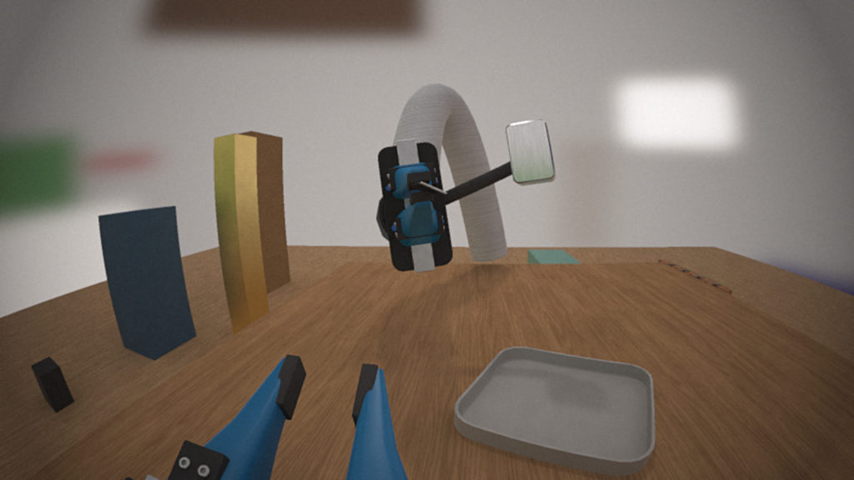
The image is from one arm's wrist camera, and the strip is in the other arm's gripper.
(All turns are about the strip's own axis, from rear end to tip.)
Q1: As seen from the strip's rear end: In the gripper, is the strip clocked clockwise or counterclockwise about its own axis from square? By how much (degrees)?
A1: 29° counterclockwise
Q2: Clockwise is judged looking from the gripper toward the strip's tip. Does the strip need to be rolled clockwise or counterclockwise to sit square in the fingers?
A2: Clockwise
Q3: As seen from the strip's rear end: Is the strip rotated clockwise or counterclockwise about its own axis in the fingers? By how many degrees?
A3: 29° counterclockwise
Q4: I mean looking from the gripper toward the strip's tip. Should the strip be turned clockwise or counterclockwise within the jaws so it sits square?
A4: Clockwise
